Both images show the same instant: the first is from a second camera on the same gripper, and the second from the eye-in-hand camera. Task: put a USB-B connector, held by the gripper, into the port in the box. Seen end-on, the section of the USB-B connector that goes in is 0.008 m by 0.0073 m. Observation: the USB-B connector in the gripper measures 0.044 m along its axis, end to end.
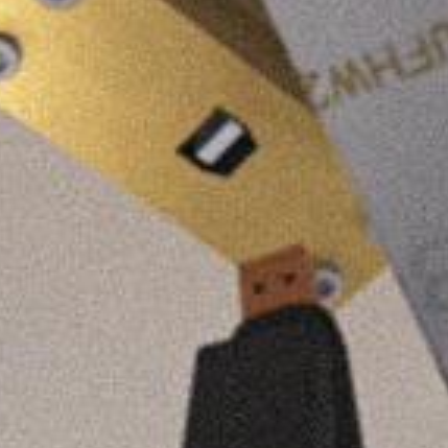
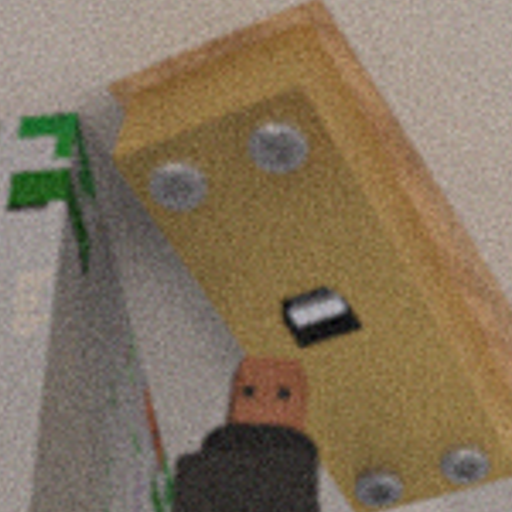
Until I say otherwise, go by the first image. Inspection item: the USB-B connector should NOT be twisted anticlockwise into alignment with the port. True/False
False

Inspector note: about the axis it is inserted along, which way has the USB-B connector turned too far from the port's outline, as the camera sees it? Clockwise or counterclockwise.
clockwise

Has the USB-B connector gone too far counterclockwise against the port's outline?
No

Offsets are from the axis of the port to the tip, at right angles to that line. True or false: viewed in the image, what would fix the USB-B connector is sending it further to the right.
False

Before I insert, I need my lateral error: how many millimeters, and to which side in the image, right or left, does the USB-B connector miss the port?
5.9 mm, right

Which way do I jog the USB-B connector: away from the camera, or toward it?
toward

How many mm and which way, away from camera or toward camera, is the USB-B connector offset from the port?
6.2 mm away from the camera.

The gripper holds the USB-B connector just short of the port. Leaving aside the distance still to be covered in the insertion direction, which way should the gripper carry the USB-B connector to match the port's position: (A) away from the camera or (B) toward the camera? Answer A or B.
B
